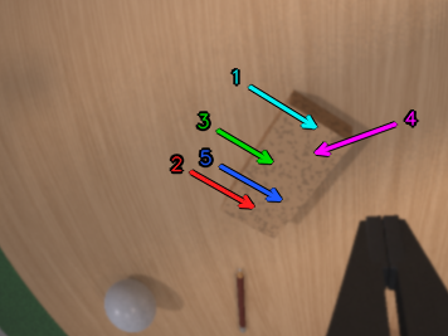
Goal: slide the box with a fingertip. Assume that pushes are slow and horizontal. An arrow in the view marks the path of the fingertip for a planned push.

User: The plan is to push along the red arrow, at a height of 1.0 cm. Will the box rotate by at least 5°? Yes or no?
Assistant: Yes
